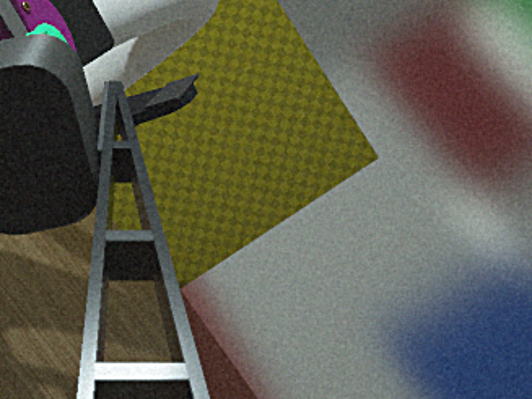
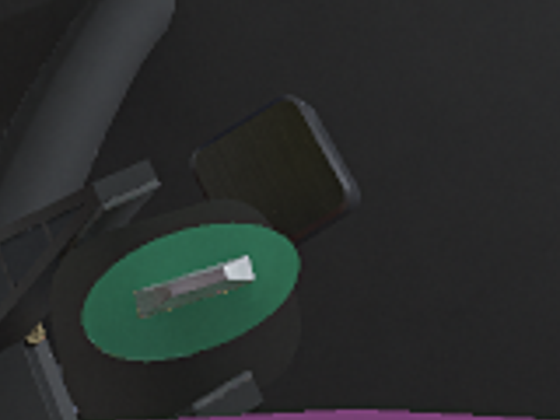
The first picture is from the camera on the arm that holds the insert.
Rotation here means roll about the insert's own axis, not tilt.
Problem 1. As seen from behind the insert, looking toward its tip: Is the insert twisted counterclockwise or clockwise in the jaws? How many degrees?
Counterclockwise, 11°
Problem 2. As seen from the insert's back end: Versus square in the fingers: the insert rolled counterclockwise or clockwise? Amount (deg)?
Counterclockwise, 11°
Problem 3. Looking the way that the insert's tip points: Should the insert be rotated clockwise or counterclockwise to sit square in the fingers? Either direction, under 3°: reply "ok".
Clockwise
